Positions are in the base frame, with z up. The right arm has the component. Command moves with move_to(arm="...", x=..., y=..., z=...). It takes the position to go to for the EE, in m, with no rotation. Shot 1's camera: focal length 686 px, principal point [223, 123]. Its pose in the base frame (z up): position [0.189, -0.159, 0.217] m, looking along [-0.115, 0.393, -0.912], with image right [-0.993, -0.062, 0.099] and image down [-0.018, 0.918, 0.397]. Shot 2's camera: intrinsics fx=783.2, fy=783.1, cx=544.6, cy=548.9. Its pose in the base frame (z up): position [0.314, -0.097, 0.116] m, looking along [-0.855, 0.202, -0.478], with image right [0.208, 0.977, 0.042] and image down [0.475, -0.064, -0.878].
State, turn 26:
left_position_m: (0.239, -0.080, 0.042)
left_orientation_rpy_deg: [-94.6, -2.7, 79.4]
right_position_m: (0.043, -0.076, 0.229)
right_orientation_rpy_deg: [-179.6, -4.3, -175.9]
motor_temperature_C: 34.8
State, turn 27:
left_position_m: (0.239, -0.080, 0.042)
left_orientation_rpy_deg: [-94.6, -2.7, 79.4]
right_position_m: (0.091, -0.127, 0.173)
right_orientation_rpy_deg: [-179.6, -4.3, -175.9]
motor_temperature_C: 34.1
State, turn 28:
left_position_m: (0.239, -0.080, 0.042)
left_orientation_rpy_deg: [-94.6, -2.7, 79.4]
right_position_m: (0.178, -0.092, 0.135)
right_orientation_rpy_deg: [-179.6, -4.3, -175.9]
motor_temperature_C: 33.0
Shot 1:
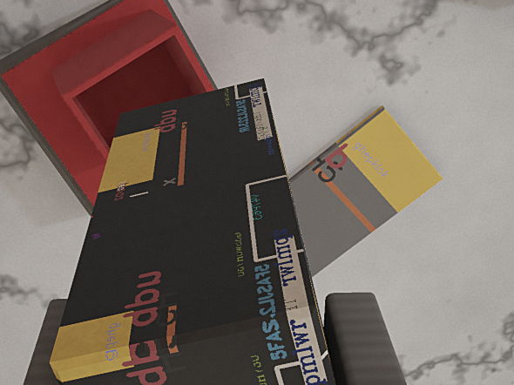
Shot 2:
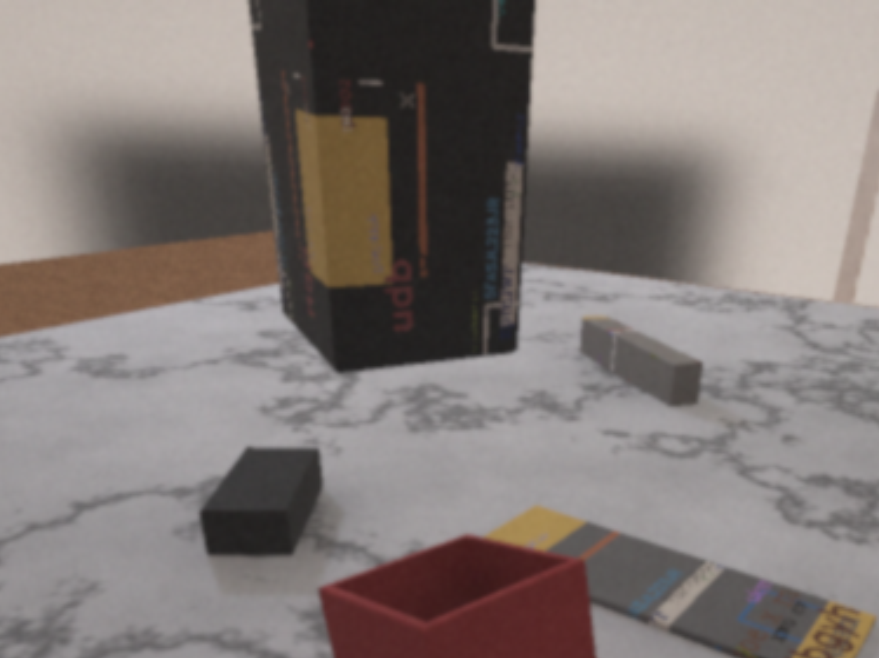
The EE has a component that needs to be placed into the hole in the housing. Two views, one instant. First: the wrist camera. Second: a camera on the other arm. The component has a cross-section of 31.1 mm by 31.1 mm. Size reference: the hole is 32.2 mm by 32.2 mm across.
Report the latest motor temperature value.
33.0 C
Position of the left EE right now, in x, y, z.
(0.239, -0.080, 0.042)
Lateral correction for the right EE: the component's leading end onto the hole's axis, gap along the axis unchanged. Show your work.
Now at (0.178, -0.092, 0.135)
Move by (0.003, 0.002, 0.001)
x: 0.178 + 0.003 = 0.181
y: -0.092 + 0.002 = -0.090
z: 0.135 + 0.001 = 0.136
Final answer: move_to(arm="right", x=0.181, y=-0.090, z=0.136)
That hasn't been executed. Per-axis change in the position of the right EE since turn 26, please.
(0.135, -0.016, -0.094)
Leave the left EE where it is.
move_to(arm="left", x=0.239, y=-0.080, z=0.042)
